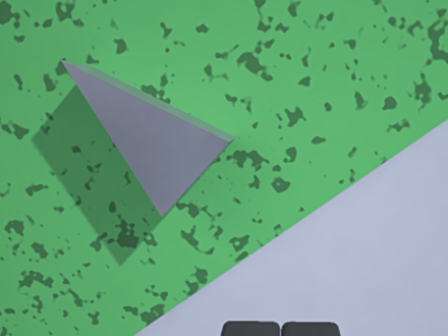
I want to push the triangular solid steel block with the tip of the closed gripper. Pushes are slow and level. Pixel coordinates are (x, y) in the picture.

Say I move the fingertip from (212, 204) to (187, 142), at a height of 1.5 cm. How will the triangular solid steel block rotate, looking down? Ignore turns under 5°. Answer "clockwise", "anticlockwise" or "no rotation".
anticlockwise
